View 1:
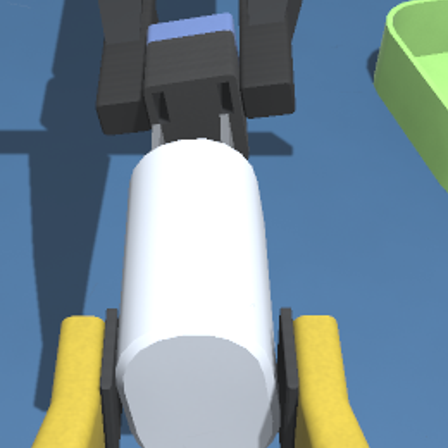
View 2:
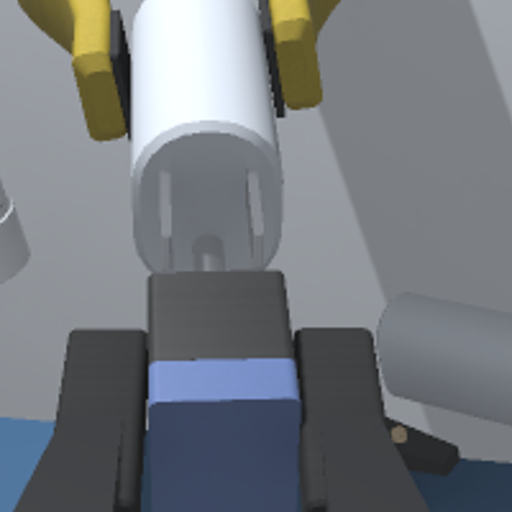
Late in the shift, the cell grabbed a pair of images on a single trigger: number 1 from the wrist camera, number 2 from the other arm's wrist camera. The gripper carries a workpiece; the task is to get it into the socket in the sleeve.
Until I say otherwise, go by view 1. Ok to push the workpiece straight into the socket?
Yes. It's lined up and straight, so push it straight in.
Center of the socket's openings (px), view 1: (197, 125)
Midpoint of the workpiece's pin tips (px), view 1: (197, 154)
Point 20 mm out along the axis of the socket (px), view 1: (197, 184)
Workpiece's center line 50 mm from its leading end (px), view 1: (198, 337)
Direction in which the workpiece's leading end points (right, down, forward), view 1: [0.01, -0.64, 0.76]
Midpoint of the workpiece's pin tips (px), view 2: (212, 282)
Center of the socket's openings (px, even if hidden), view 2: (215, 331)
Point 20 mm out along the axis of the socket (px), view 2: (210, 243)
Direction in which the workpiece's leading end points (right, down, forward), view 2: [0.03, 0.59, -0.81]
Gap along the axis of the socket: 10.6 mm
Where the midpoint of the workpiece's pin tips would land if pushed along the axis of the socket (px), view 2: (215, 330)
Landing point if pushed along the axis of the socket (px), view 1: (197, 124)
